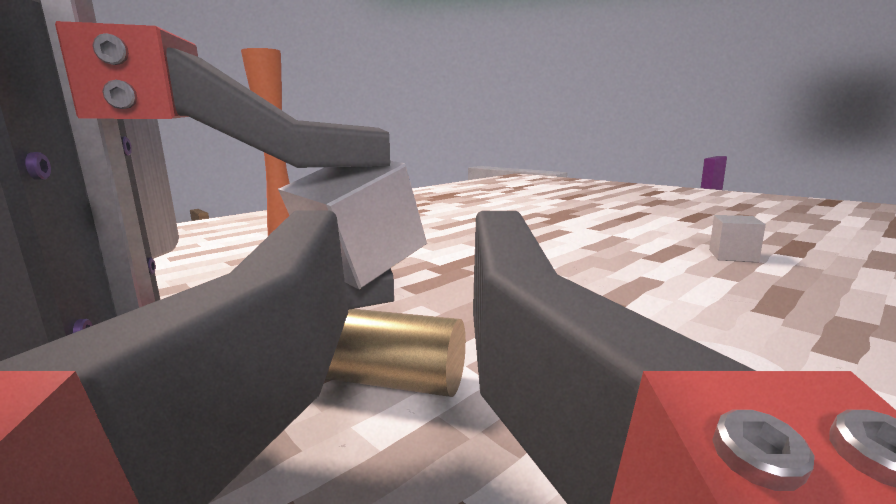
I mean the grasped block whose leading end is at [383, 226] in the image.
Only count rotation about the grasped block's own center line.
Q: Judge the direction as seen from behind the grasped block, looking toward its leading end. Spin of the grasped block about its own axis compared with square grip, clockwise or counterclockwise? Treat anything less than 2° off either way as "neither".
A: Clockwise
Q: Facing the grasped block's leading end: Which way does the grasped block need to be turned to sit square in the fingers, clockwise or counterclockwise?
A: Clockwise
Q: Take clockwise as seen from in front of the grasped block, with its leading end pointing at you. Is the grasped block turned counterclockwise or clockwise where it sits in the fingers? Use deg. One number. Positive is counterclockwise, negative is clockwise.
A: +18
